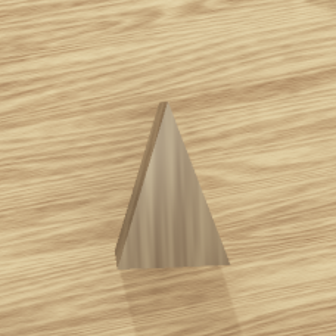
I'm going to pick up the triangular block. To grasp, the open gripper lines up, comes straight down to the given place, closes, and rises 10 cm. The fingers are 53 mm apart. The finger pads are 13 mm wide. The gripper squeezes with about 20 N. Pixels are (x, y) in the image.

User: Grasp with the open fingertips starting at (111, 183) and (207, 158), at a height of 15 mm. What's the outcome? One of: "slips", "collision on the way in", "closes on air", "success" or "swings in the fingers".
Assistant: success
